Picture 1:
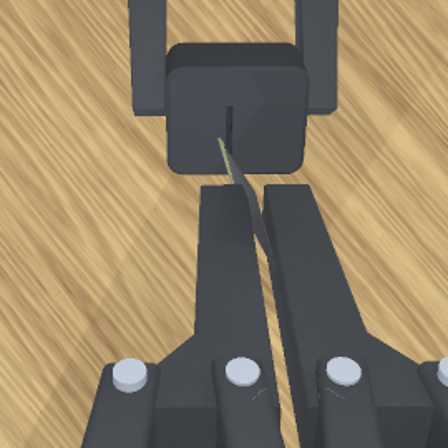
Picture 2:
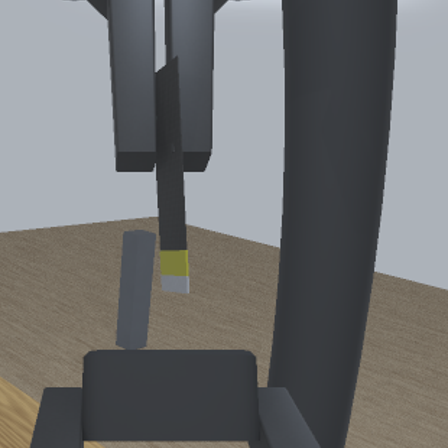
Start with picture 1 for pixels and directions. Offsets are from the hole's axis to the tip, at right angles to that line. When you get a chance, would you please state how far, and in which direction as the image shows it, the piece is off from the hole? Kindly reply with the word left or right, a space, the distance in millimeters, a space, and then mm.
left 1.4 mm
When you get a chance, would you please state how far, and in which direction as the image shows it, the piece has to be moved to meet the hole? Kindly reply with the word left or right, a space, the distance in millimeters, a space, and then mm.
right 1.4 mm
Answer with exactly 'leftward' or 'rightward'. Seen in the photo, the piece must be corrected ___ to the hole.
rightward
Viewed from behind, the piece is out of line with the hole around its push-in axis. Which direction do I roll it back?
Clockwise
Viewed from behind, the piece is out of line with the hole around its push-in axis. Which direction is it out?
Counterclockwise
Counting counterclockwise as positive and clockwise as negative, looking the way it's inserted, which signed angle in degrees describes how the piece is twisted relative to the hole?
16°
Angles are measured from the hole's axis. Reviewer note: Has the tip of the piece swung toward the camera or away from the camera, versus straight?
The tip has swung 17° away from the camera.
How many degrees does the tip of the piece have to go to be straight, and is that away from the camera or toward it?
17°, toward the camera
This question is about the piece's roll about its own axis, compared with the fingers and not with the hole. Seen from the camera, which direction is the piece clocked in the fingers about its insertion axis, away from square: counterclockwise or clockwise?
counterclockwise
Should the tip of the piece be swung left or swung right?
It should be swung right.
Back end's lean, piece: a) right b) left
a
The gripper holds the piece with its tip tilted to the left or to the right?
The tip is tilted to the left.
